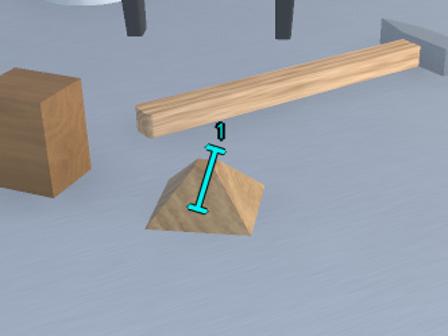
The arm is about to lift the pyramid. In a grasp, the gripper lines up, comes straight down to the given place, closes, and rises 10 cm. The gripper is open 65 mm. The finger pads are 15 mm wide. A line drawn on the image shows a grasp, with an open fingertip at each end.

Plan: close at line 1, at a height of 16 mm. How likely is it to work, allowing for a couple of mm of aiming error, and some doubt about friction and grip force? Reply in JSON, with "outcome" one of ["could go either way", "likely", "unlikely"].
{"outcome": "unlikely"}
